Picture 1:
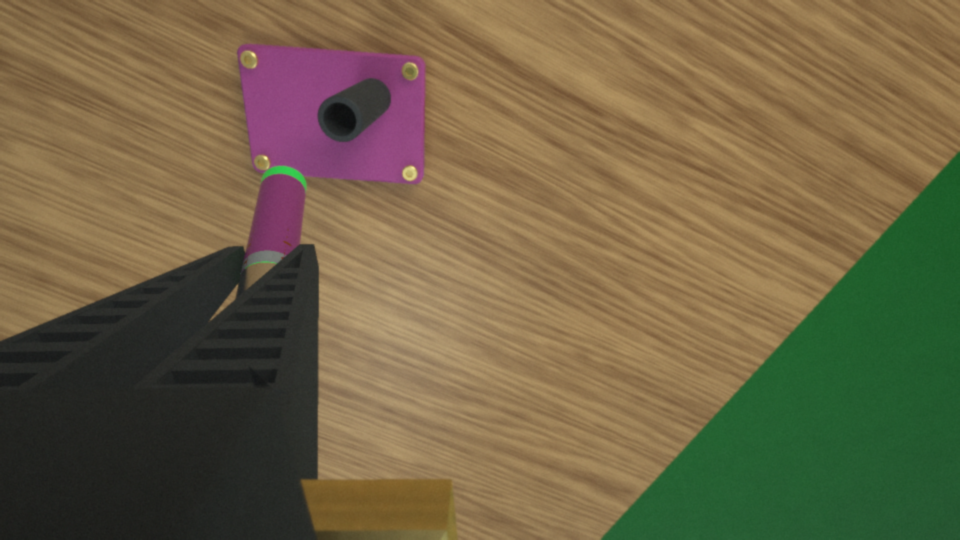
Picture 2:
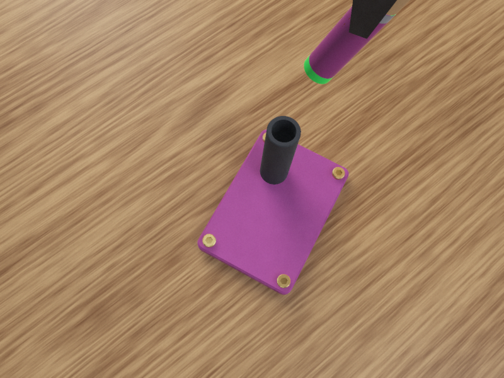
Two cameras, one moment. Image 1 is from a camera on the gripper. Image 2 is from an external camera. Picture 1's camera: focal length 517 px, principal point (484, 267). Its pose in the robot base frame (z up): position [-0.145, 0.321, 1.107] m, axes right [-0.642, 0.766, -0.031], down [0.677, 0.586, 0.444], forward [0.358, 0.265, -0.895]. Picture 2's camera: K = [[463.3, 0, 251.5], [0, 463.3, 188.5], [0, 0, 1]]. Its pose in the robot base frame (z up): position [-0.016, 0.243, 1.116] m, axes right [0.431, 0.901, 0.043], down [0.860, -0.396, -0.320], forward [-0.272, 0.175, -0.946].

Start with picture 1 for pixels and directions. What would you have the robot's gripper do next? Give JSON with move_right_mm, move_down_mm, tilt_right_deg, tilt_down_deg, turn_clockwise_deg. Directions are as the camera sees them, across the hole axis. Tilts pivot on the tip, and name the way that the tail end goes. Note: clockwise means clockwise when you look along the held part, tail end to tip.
{"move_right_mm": 0.2, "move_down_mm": -6.0, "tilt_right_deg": -12, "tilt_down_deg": -18, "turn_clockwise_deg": 0}
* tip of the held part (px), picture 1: (284, 183)
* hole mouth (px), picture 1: (339, 119)
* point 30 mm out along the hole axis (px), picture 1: (309, 139)
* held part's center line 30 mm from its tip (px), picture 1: (270, 266)
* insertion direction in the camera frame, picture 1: [0.03, -0.44, 0.90]
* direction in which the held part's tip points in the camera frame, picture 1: [-0.18, -0.69, 0.70]
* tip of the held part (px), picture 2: (317, 70)
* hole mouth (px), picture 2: (283, 130)
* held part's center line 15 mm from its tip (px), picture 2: (343, 42)
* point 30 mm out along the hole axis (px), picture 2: (292, 95)
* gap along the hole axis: 51 mm
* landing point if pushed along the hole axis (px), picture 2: (296, 136)
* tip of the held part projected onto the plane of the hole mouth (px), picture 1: (341, 137)
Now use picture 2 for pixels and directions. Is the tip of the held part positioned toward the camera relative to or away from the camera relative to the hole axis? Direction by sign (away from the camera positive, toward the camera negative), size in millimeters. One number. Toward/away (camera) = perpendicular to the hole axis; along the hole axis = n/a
-1
